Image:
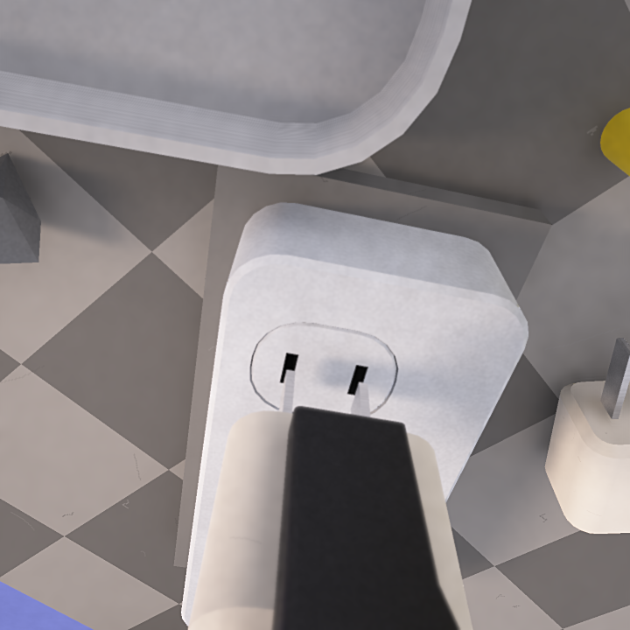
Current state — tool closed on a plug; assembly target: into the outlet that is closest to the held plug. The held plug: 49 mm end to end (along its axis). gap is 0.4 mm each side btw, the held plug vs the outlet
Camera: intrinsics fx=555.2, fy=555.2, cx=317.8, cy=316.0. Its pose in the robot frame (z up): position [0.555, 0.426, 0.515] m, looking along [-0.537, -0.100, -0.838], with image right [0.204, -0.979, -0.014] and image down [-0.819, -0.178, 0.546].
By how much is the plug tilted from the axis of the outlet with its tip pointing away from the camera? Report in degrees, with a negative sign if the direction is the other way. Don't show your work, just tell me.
0
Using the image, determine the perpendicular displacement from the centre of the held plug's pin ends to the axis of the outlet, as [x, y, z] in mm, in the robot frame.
[0.0, 0.1, 0.0]
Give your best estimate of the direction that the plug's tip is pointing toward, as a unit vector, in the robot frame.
[0.00, 0.00, -1.00]
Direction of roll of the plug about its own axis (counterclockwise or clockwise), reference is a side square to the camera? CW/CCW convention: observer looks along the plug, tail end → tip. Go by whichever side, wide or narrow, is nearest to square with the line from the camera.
clockwise
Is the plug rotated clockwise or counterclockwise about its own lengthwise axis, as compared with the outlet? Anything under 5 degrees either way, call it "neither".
neither
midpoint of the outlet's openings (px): (323, 374)
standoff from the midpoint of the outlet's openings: 4 mm
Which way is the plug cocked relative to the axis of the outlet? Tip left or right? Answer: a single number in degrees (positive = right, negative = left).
0
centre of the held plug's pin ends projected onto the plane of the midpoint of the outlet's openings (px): (323, 374)
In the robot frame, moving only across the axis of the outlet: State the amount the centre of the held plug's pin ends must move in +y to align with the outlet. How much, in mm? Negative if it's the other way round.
0
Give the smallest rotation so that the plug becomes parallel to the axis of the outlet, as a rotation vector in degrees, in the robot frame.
[0, 0, 0]
